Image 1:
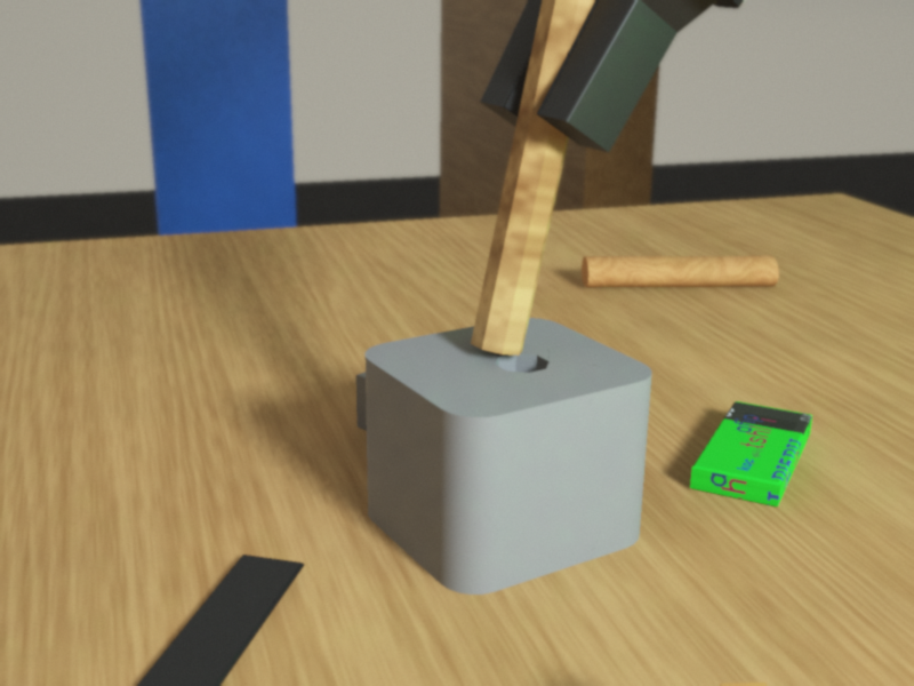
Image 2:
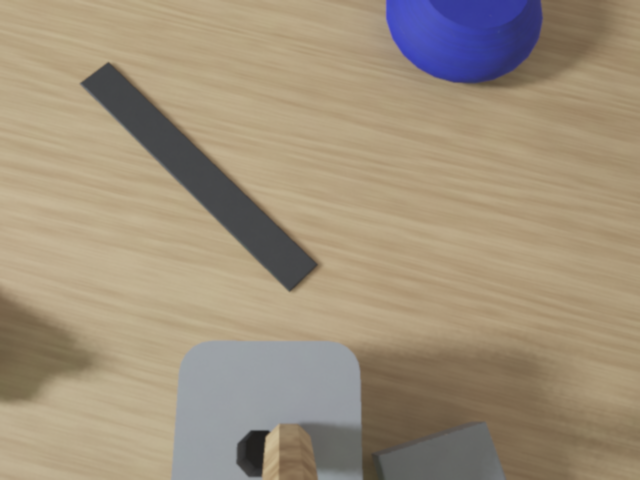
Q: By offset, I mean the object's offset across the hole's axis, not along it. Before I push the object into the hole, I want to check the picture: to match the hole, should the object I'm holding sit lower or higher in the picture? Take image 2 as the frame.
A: lower
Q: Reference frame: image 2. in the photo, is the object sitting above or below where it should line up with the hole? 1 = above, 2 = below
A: 1
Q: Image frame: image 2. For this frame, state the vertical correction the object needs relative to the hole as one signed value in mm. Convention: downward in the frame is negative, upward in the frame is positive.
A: -2.0 mm
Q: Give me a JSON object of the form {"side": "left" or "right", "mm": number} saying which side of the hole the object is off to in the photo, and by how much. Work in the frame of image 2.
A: {"side": "right", "mm": 7.8}
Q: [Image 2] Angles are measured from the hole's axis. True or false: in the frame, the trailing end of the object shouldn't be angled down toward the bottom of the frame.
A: True
